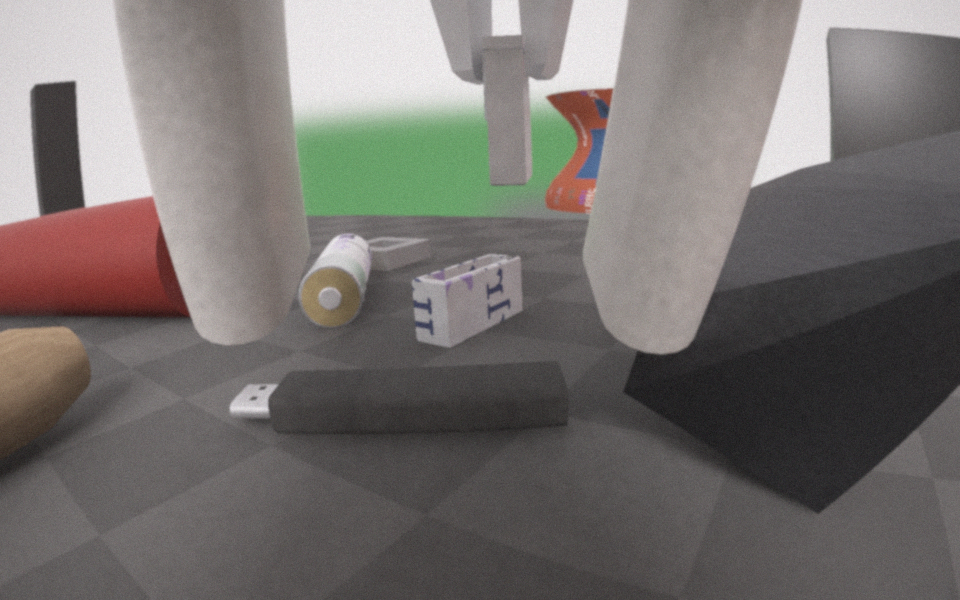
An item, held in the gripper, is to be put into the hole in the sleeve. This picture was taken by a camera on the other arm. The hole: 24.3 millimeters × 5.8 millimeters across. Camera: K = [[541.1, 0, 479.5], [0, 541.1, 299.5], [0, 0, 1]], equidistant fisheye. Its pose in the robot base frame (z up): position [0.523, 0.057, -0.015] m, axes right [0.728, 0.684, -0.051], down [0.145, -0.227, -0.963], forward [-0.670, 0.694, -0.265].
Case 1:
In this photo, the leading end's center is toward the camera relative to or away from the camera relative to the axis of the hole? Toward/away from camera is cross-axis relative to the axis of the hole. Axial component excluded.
Toward
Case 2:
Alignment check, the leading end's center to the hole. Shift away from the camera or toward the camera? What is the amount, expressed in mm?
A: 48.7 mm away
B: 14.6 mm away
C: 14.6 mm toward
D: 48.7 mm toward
B
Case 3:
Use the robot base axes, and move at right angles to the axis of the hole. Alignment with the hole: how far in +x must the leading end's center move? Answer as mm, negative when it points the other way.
-16.5
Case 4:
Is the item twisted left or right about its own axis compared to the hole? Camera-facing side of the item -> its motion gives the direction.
Right
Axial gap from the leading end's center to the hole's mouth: 17.9 mm
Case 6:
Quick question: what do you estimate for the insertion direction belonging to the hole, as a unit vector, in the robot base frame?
[0.00, 0.00, -1.00]
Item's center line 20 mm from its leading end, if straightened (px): [508, 66]
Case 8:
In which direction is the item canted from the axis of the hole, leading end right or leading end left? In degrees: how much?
Left, 1°
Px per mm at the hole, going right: 4.9
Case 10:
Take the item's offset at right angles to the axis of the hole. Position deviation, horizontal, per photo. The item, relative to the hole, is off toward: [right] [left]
Right
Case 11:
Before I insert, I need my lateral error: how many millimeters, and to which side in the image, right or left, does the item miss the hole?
9.0 mm, right
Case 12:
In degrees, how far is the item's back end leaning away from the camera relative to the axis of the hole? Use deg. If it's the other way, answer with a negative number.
-1
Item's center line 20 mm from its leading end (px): [509, 66]
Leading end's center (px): [513, 180]
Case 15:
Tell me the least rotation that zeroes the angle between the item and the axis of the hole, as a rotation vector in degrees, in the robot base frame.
[0, -1, 0]
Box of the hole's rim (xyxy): [420, 255, 512, 280]
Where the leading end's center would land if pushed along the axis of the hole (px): [517, 281]
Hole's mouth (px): [470, 266]
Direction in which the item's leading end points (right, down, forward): [0.04, 0.96, 0.28]
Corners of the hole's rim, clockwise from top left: [420, 278], [491, 255], [512, 256], [444, 280]
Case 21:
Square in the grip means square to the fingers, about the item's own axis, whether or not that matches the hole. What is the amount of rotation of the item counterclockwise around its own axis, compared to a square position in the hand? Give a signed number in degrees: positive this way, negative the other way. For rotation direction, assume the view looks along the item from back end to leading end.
12
